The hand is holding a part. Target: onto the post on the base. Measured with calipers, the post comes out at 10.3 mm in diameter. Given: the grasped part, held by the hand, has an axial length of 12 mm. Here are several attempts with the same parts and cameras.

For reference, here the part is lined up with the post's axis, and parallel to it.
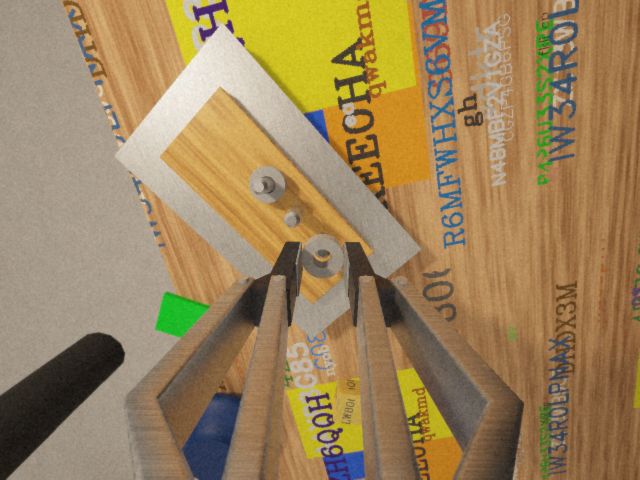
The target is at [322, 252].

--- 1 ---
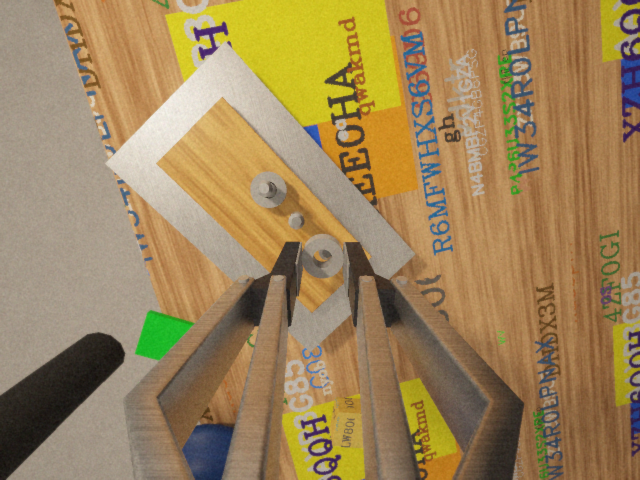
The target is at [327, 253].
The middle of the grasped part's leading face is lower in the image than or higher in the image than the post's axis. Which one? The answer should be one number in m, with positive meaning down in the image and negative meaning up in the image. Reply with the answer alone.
-0.0007
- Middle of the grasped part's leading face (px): [322, 252]
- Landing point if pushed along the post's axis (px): [322, 252]
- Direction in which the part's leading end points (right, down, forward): [0.01, -0.26, 0.97]

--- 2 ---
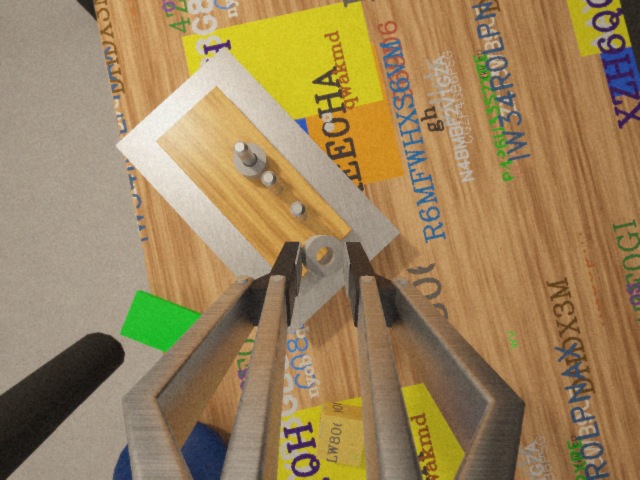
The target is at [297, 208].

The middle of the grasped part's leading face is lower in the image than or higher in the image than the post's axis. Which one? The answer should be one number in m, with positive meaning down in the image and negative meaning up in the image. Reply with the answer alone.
+0.0303
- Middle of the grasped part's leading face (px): [319, 254]
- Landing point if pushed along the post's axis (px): [319, 254]
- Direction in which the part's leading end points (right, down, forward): [-0.34, -0.05, 0.94]

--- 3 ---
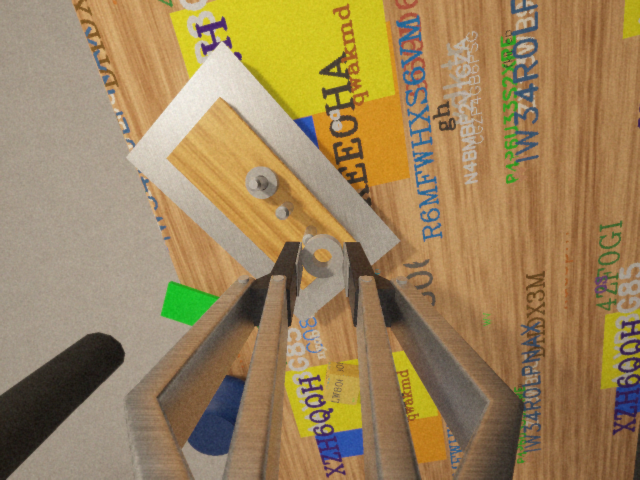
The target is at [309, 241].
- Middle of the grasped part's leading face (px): [323, 253]
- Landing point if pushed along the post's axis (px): [323, 242]
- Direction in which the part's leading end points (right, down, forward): [0.08, -0.20, 0.98]

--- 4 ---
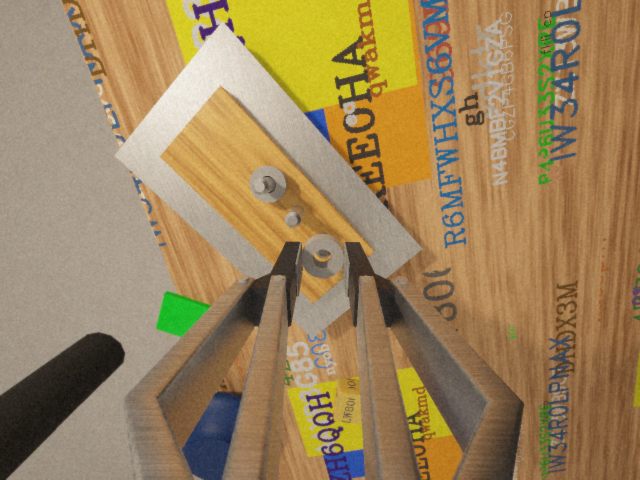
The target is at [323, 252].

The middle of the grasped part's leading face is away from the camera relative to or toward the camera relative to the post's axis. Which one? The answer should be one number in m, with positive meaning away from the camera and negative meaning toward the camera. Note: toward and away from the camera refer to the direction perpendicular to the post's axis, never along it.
+0.0001
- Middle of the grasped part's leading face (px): [322, 252]
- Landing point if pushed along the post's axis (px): [322, 252]
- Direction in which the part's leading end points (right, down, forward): [0.01, -0.26, 0.97]

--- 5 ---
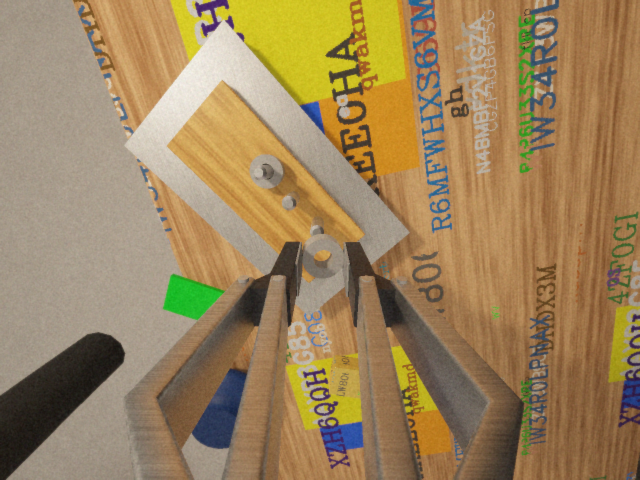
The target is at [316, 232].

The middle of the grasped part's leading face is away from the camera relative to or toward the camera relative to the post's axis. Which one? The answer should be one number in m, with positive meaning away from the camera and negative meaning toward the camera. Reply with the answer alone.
+0.0072
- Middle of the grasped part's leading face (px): [321, 252]
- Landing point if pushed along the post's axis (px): [321, 242]
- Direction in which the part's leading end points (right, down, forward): [-0.09, -0.30, 0.95]

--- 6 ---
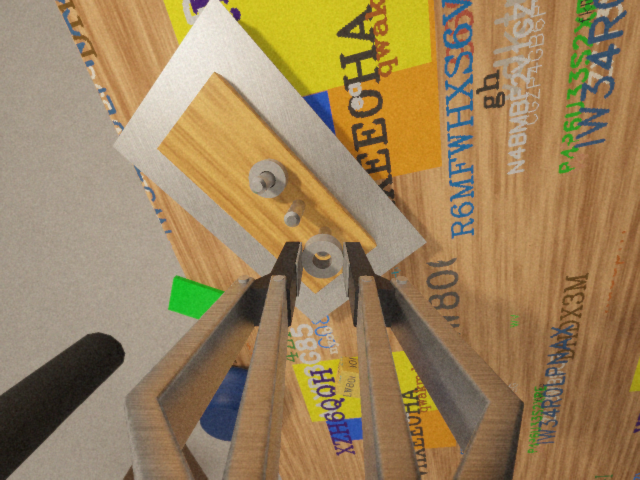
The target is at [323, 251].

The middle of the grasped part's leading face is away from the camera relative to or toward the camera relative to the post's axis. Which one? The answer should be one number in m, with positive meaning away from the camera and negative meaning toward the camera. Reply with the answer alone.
0.0000
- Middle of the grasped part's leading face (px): [323, 251]
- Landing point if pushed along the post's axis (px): [323, 251]
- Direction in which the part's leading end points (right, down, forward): [0.05, -0.38, 0.92]

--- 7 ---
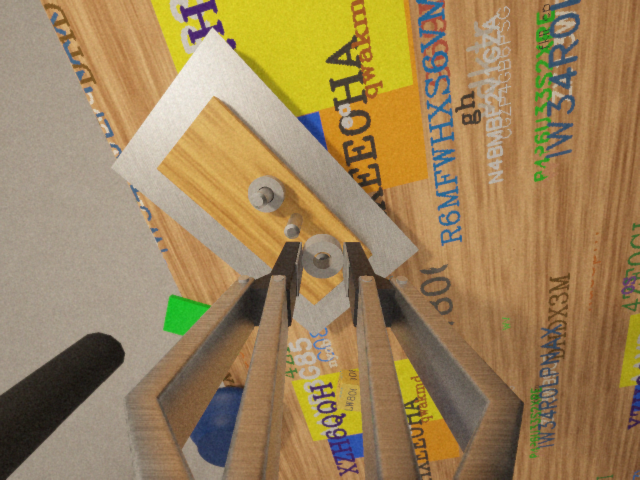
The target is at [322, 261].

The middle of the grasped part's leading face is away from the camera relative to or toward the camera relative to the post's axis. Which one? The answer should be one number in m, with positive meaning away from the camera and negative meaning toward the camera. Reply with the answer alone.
-0.0087
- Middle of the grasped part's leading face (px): [322, 251]
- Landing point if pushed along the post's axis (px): [322, 249]
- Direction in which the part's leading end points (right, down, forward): [-0.02, -0.41, 0.91]
